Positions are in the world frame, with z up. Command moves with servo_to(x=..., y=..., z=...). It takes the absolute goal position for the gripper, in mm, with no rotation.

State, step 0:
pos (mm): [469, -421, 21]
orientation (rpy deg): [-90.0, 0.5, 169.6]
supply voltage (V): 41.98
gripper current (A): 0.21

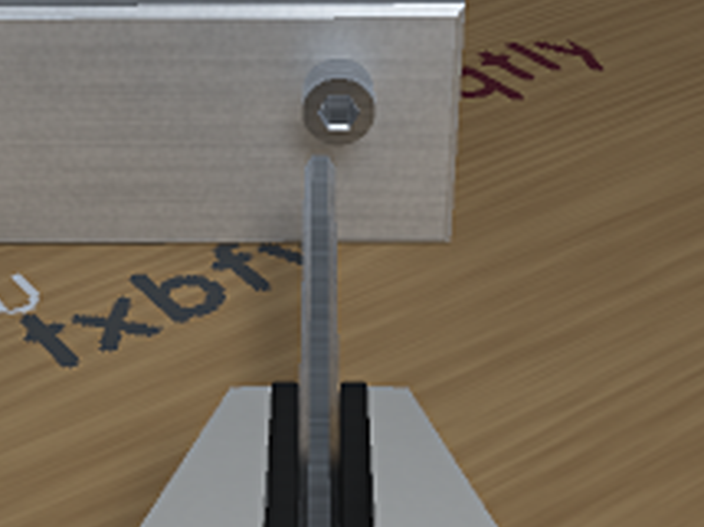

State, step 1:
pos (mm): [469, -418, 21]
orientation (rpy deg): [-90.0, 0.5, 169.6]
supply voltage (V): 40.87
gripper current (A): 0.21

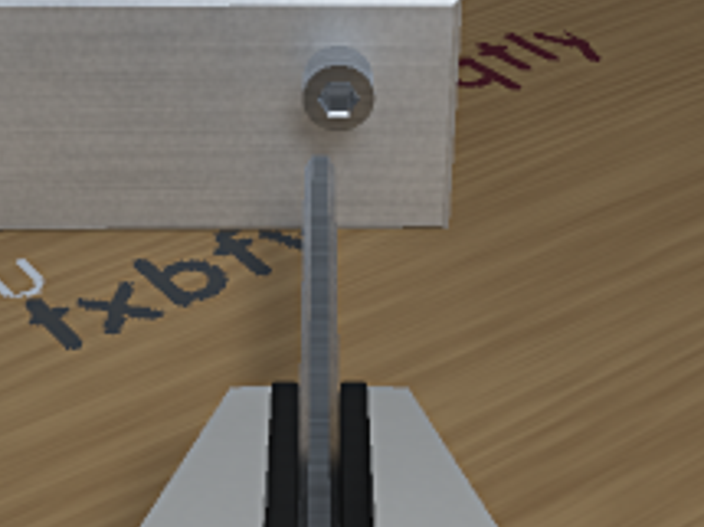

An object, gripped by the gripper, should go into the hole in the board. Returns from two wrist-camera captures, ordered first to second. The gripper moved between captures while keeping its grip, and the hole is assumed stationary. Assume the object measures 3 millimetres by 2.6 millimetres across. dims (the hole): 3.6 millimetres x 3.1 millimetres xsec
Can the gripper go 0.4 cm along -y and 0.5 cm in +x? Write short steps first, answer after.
Now at [469, -418, 21]
Move by [5, -4, 0]
x: 469 + 5 = 474
y: -418 - 4 = -422
z: 21 + 0 = 21
So: servo_to(x=474, y=-422, z=21)
